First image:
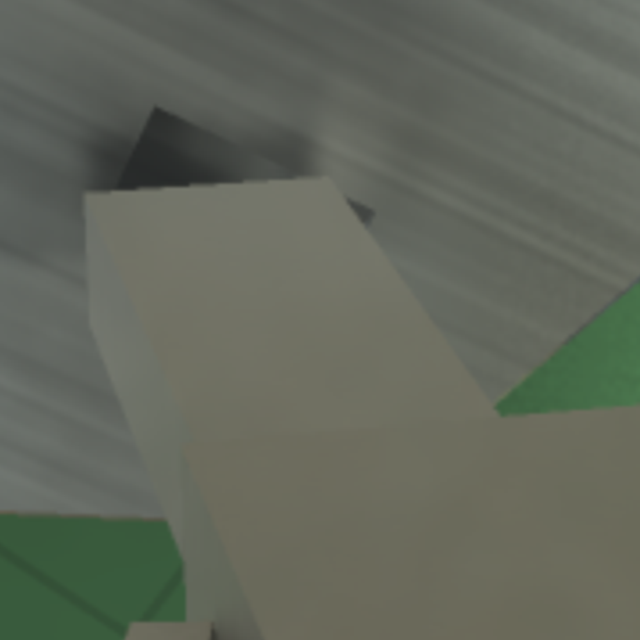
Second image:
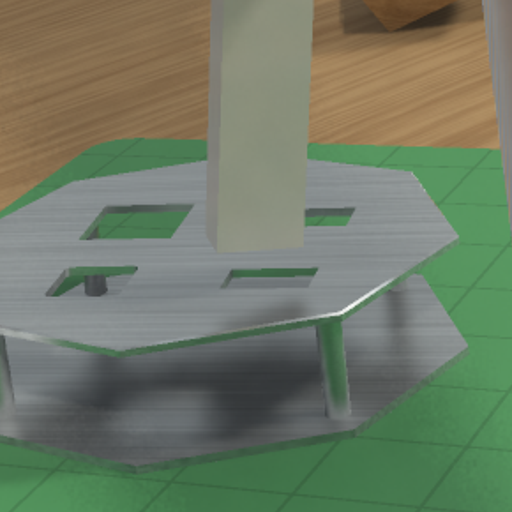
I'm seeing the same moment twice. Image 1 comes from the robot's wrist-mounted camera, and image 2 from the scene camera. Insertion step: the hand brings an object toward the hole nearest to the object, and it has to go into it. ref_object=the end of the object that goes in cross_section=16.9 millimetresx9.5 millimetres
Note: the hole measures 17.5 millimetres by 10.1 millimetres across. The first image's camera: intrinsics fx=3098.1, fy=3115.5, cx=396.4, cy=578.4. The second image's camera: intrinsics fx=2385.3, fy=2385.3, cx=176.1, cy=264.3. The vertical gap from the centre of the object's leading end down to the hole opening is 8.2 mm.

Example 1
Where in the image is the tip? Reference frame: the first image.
x=209, y=252

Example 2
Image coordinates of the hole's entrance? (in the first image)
x=235, y=222

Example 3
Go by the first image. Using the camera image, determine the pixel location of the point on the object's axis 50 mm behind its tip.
x=356, y=521

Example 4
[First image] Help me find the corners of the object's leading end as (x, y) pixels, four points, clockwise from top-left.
x=83, y=193, x=328, y=176, x=331, y=308, x=90, y=327

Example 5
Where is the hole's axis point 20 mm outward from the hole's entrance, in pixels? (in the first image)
x=246, y=291

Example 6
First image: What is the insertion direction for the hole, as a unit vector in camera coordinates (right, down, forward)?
[-0.08, -0.33, 0.94]

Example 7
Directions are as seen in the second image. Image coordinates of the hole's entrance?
x=269, y=278

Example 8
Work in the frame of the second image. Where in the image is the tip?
x=254, y=240

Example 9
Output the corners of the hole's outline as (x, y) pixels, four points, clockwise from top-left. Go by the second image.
x=231, y=269, x=318, y=267, x=307, y=287, x=219, y=289

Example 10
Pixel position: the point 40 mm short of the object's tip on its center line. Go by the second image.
x=260, y=39

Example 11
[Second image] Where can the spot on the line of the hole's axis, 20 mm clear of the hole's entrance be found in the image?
x=257, y=180

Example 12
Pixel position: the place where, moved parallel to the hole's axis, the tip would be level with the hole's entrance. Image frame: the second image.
x=258, y=280

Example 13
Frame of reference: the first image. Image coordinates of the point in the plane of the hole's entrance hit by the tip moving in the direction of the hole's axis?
x=206, y=224

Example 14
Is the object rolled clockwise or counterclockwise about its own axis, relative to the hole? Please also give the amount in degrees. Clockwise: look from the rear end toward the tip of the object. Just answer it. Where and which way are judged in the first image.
Counterclockwise, 28°

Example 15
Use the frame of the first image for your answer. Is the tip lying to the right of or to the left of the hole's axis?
Left

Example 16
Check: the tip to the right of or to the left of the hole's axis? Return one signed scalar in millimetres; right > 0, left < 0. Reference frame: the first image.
-2

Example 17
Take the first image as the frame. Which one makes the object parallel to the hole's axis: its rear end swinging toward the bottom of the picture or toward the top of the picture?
Up

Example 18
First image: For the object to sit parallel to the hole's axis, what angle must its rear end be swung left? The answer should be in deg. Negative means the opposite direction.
8

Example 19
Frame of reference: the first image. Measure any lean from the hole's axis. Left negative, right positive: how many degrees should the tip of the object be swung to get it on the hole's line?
8°

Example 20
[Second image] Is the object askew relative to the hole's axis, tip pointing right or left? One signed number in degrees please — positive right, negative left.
-8
